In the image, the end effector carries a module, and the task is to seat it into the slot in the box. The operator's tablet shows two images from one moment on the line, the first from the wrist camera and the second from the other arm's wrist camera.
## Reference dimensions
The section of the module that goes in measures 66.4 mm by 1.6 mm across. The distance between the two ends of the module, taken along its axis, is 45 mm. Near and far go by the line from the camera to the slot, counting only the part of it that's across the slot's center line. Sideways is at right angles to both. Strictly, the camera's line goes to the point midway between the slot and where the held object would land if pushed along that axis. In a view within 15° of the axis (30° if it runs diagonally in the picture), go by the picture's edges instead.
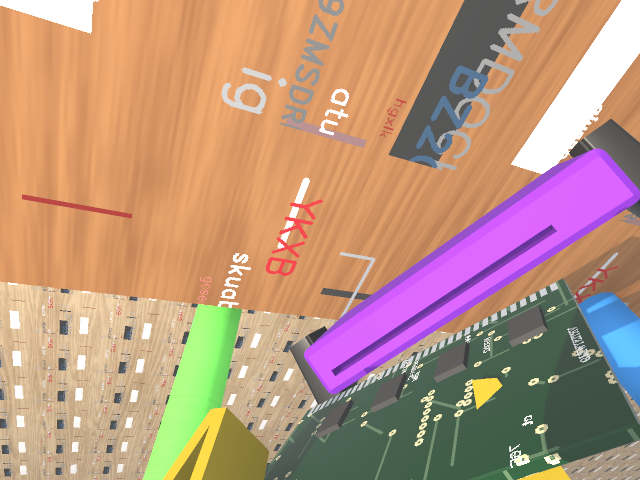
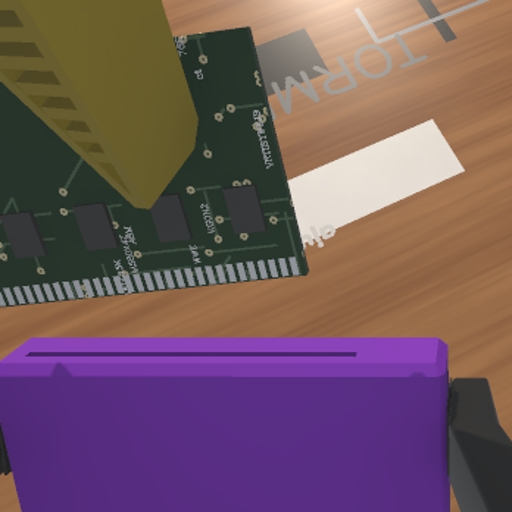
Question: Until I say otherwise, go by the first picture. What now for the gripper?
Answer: Tilt the module's back end 8.1° towards the camera, pivoting on its leading end. Roll it 2.3° counterclockwise, as seen from its back end. Shift the module 7.8 mm towards the camera. Then push it straight in.

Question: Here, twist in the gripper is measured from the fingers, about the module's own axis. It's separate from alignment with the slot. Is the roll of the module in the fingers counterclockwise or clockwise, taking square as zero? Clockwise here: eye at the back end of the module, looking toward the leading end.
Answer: counterclockwise

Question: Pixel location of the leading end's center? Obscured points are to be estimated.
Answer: [417, 357]

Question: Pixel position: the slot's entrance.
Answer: [433, 307]

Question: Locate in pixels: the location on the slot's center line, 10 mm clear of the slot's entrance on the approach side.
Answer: [430, 317]

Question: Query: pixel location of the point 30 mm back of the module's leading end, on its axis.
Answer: [385, 446]

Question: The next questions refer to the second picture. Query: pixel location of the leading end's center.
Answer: [138, 291]

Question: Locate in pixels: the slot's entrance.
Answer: [191, 354]

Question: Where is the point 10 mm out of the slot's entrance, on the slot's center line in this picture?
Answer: [185, 309]

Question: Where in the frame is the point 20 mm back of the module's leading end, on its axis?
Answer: [104, 192]

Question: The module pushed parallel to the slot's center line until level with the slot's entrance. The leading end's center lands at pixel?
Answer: [150, 365]

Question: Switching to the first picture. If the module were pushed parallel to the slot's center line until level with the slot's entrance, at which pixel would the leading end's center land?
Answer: [423, 335]
